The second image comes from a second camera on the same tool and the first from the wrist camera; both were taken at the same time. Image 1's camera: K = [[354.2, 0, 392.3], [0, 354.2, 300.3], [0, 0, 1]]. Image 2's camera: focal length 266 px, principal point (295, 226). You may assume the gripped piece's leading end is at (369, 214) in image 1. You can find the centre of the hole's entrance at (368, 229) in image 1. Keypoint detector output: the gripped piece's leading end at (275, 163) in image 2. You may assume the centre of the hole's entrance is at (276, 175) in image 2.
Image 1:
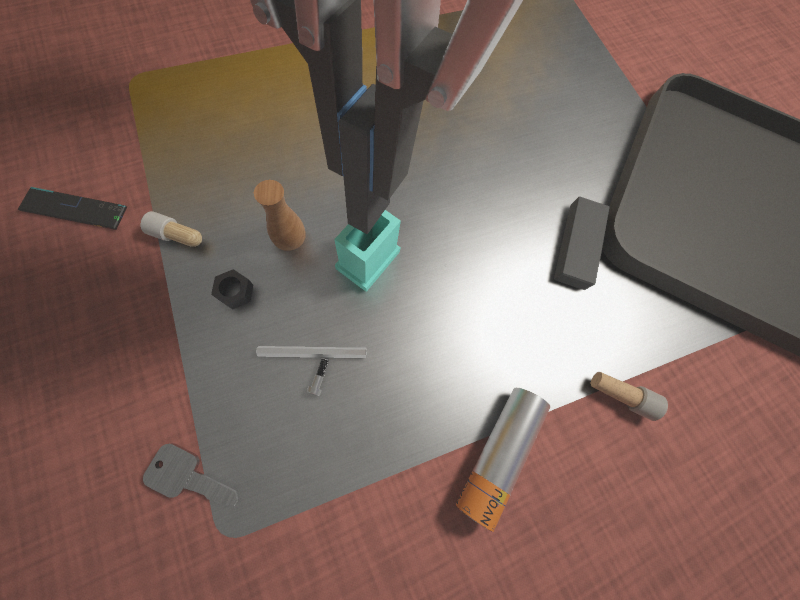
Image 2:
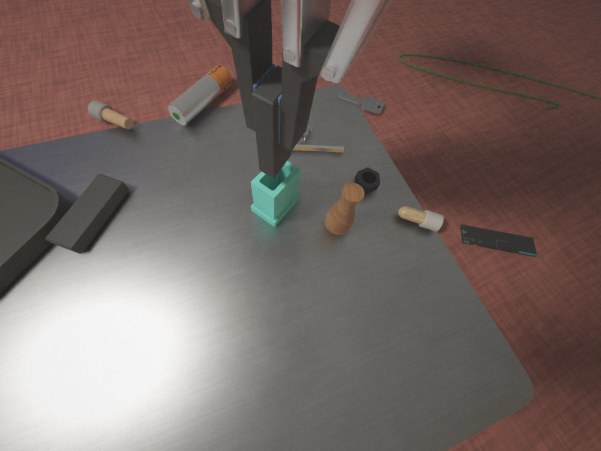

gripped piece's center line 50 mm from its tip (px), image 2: (275, 102)
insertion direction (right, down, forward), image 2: [-0.07, 0.43, 0.90]
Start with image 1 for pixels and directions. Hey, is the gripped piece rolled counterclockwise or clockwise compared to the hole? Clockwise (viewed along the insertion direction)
counterclockwise
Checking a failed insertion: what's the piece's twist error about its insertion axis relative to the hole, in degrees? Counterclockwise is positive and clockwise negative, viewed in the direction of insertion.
6°
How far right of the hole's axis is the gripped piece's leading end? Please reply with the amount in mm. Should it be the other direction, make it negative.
+0.5
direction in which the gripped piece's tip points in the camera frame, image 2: [-0.07, 0.36, 0.93]
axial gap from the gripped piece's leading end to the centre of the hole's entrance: 14.7 mm
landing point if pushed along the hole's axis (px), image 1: (369, 228)
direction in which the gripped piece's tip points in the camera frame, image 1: [-0.07, 0.36, 0.93]
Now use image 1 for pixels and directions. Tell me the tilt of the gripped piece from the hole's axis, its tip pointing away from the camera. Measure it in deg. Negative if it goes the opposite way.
-4
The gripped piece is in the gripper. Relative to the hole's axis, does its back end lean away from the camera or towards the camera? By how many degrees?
away, 4°
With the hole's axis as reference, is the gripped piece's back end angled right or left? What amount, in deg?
0°
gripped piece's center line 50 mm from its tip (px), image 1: (369, 133)
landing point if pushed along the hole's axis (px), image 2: (275, 176)
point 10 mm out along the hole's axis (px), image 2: (276, 166)
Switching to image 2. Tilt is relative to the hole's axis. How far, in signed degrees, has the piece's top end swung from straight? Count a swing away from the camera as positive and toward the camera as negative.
-4°
